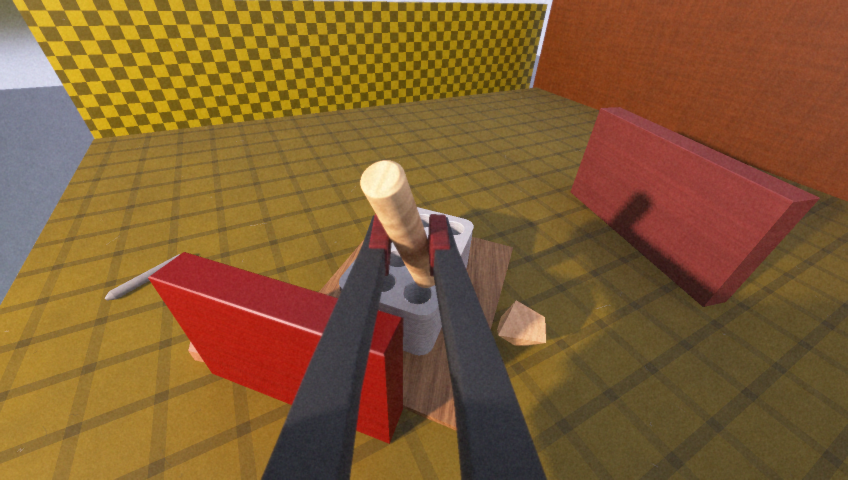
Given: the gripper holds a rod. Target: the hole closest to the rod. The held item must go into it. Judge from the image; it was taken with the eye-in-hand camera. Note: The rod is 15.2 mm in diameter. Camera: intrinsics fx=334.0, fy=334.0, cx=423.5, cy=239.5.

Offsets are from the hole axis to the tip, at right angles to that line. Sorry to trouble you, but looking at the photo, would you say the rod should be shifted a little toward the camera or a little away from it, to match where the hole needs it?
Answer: toward
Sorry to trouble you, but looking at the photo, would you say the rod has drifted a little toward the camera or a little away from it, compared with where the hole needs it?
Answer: away
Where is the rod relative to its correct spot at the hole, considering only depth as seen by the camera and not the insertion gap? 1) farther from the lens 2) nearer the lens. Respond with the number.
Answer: 1
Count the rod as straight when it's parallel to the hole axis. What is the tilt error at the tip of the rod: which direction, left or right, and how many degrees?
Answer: Right, 11°
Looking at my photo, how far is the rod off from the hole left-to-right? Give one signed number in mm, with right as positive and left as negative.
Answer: +5.0 mm
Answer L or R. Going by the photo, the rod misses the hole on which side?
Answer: R
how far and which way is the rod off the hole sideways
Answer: 5.0 mm right
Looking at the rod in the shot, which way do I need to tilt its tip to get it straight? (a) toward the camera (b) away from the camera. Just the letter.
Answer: a
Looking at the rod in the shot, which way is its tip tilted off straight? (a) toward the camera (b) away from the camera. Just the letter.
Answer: b
